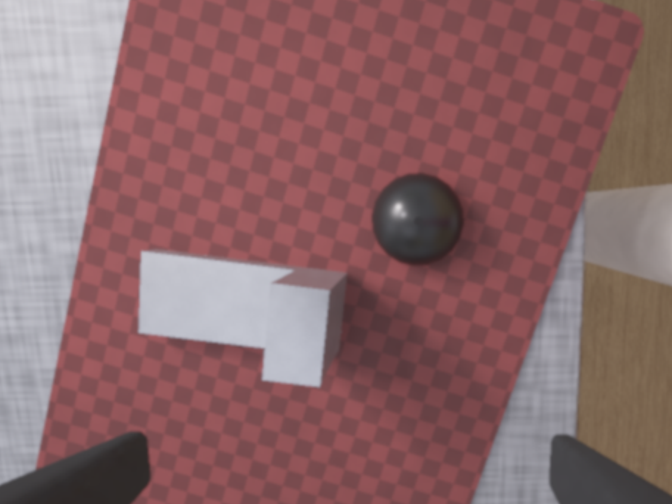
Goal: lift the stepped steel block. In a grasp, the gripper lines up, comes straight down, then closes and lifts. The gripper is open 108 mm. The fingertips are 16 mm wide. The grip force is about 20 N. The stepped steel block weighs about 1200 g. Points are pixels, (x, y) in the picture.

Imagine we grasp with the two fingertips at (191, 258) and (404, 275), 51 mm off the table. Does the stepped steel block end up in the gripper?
No
